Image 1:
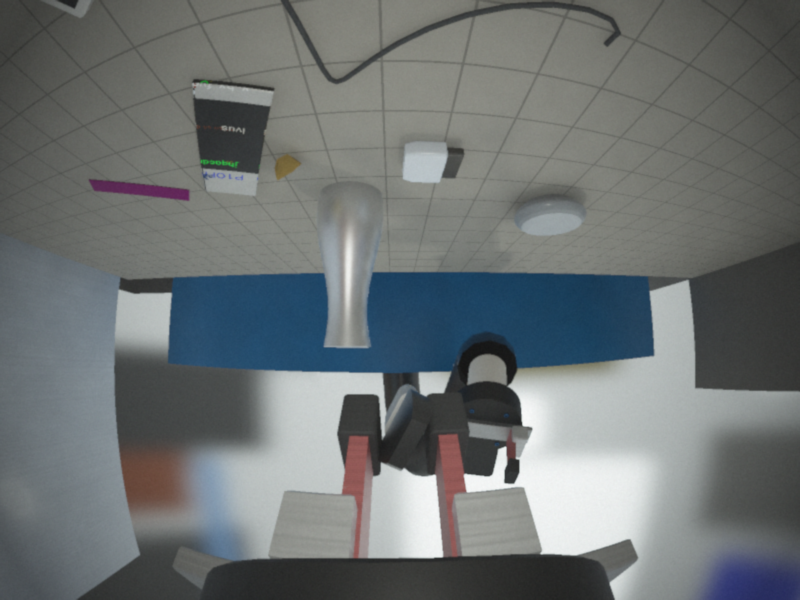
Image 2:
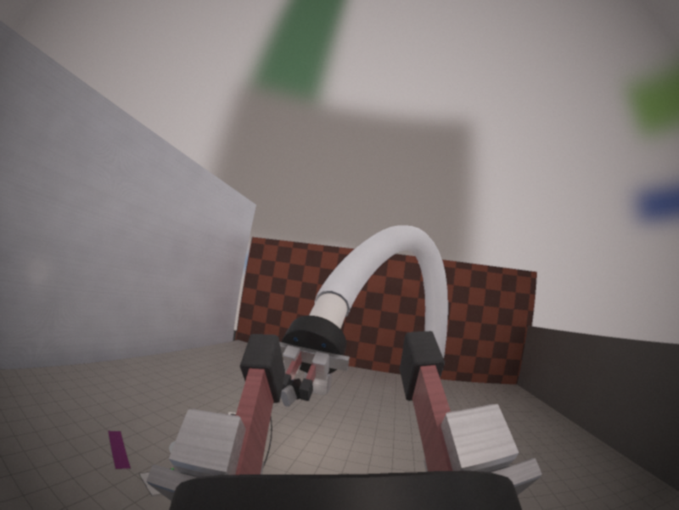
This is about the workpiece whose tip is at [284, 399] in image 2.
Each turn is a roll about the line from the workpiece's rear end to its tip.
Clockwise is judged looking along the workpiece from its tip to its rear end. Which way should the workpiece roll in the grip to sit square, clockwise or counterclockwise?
Clockwise
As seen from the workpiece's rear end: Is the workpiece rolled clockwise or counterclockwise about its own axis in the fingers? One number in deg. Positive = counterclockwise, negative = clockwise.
-27.8
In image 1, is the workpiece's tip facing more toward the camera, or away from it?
Away
